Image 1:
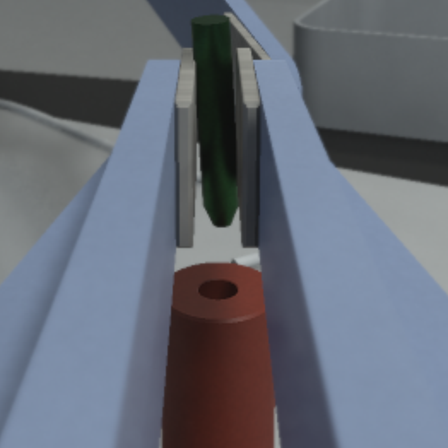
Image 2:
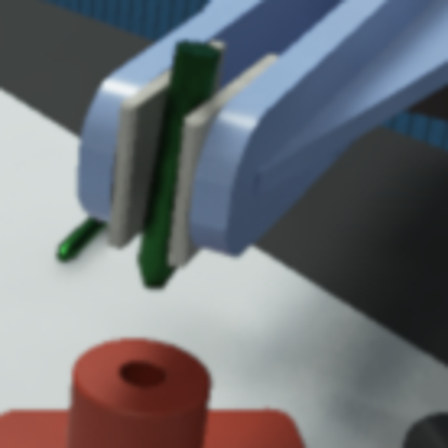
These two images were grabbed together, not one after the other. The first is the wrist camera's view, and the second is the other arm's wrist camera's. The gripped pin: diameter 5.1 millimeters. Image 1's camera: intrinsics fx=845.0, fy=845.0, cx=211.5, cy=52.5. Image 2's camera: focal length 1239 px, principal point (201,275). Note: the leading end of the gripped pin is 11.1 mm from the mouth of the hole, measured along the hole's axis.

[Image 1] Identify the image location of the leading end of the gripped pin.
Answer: (222,223)
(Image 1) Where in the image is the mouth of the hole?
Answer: (218,288)
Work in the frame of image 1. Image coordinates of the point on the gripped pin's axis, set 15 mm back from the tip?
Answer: (216,121)
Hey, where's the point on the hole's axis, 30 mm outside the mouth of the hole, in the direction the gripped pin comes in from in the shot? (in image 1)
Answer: (218,87)
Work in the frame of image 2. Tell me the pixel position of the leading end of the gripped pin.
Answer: (153,285)
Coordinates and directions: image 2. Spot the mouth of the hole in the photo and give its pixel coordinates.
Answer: (142,373)
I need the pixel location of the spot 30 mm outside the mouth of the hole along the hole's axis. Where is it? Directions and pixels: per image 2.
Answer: (168,142)
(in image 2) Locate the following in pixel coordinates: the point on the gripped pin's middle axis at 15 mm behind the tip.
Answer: (175,168)
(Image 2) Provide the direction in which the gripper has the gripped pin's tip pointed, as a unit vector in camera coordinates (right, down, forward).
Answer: [-0.18, 0.87, 0.45]
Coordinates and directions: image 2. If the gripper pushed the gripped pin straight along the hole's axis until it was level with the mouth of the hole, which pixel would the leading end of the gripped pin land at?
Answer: (144,364)
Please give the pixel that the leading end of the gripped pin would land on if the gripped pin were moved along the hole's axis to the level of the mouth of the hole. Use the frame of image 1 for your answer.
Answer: (222,295)
